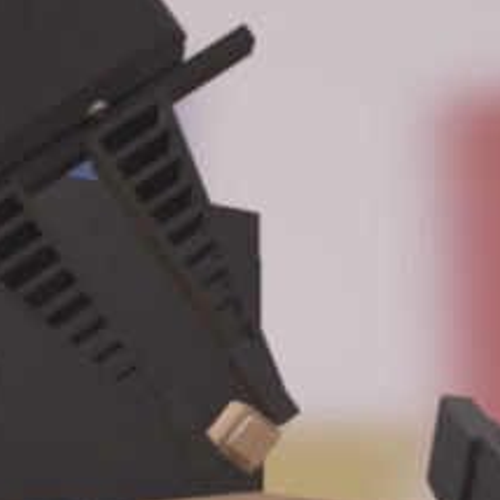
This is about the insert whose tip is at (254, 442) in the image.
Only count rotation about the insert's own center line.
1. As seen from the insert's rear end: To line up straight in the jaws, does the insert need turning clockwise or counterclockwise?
Counterclockwise
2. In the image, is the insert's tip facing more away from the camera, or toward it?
Toward
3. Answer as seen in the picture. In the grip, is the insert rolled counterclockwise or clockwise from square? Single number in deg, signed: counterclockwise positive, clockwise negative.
+15
